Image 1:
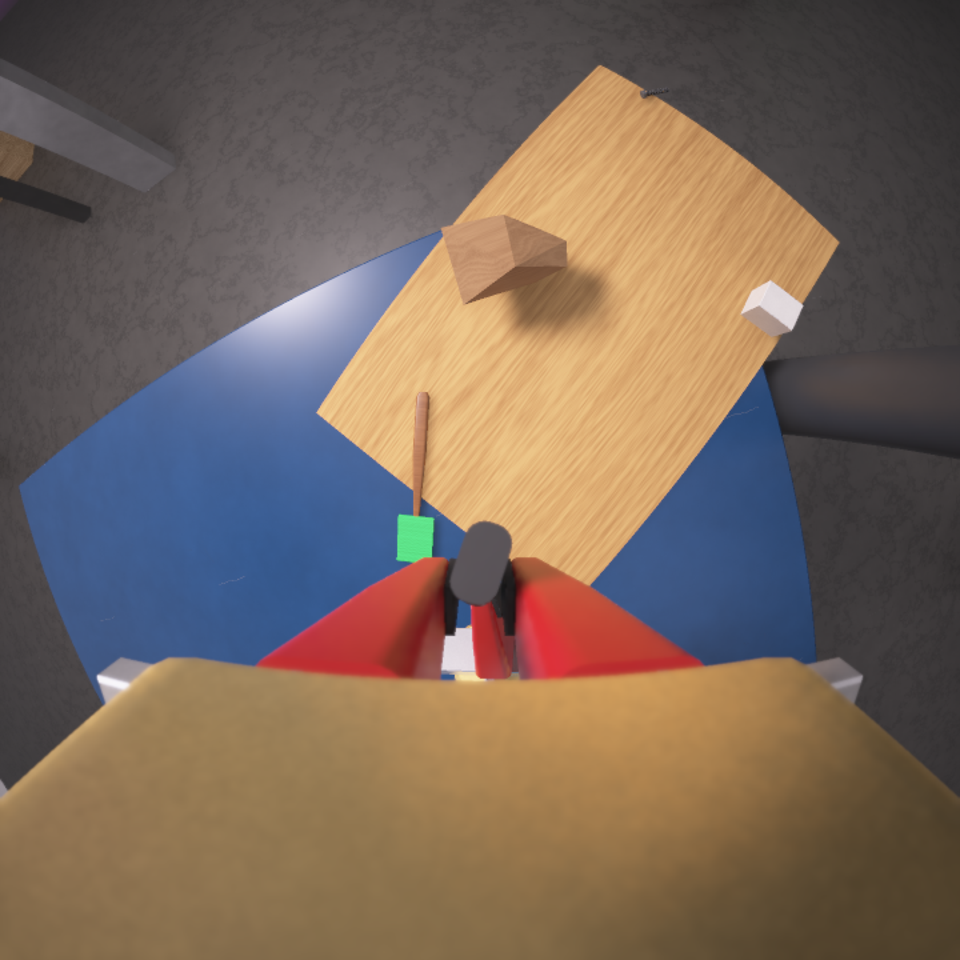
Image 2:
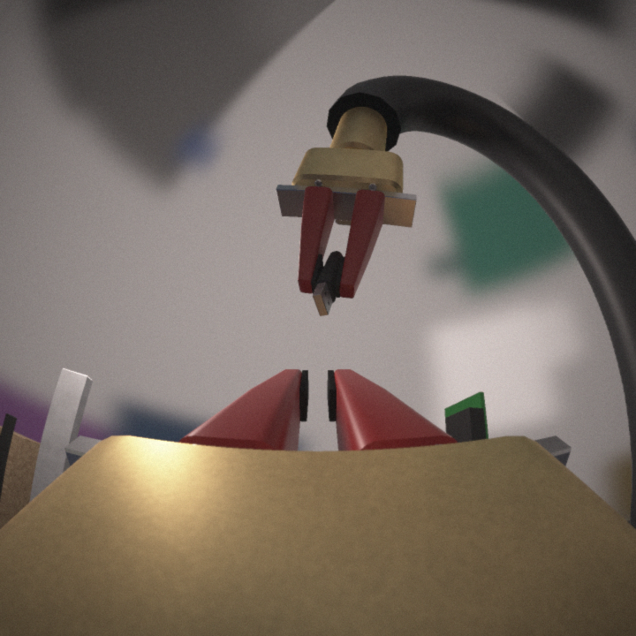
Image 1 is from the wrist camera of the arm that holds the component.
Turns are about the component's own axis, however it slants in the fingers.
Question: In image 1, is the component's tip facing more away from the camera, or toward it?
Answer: away

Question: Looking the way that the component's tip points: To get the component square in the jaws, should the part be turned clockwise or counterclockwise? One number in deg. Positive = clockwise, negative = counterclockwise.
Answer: -18

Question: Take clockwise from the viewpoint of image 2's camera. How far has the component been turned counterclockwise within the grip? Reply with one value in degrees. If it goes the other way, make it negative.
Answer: 18

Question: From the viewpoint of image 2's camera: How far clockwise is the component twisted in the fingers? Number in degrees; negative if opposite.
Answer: -18
